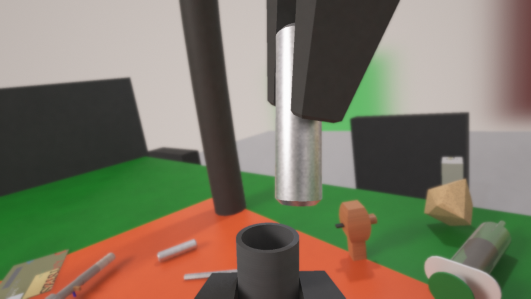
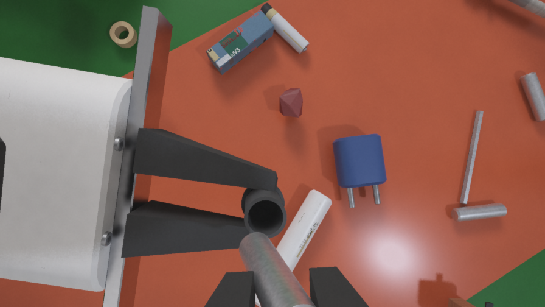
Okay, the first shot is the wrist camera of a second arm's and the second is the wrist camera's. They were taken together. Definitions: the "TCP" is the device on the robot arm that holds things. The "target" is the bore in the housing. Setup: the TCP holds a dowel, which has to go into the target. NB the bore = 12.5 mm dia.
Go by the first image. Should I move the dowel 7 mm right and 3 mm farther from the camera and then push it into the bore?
Not yet. That move goes the wrong way. Swing the dowel's rear end 13 degrees closer to the camera, pivoting on its tip. Move the dowel 7 mm left and 3 mm farther from the camera. Then guide it straight in.
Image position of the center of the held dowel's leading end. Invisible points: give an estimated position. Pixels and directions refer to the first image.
(298, 203)
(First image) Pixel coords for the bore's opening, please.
(267, 236)
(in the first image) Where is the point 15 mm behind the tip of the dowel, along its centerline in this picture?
(298, 136)
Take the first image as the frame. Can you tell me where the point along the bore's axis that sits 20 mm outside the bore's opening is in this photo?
(265, 153)
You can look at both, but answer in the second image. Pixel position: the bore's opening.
(265, 217)
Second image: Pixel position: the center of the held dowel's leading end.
(254, 246)
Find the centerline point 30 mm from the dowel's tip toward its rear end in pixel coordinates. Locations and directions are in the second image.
(285, 304)
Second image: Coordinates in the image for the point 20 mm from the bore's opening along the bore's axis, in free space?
(269, 238)
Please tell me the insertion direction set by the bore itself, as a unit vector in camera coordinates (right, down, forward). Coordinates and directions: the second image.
[-0.07, -0.08, 0.99]
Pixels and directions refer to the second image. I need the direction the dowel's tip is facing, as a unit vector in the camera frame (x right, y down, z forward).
[-0.29, -0.14, 0.95]
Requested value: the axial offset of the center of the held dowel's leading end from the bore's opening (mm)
9 mm
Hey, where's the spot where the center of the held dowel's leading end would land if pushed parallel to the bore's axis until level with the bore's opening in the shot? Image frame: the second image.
(253, 235)
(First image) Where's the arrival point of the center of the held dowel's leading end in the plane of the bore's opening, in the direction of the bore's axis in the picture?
(298, 241)
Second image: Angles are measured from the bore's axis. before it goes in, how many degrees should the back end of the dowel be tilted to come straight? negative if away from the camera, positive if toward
+5°
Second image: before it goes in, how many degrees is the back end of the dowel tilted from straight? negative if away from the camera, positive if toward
-5°
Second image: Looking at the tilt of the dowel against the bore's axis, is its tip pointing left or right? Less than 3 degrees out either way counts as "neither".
left
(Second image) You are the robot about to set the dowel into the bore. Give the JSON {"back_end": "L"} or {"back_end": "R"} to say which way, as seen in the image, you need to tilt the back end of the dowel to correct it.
{"back_end": "L"}
